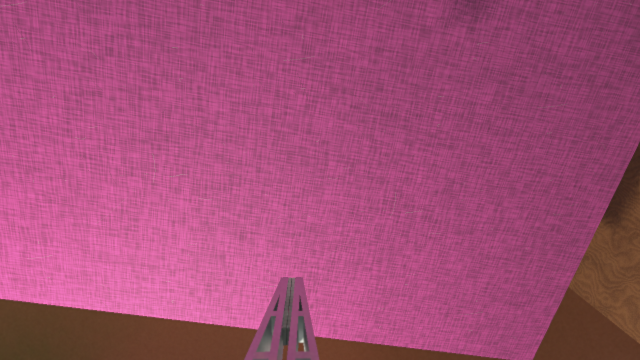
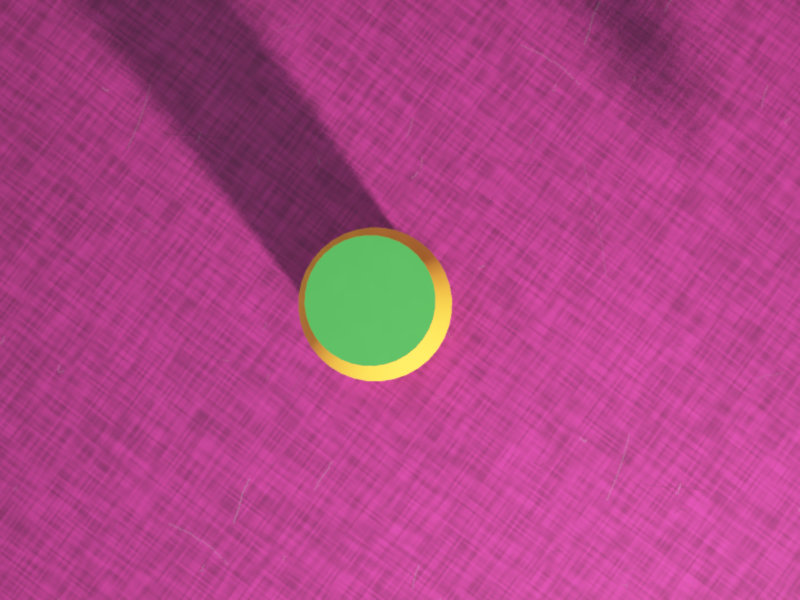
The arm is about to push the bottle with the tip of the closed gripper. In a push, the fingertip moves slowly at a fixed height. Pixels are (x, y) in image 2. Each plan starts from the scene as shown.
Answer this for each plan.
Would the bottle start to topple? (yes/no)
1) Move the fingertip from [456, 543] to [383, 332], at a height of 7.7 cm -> yes
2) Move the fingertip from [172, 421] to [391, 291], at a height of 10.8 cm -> yes
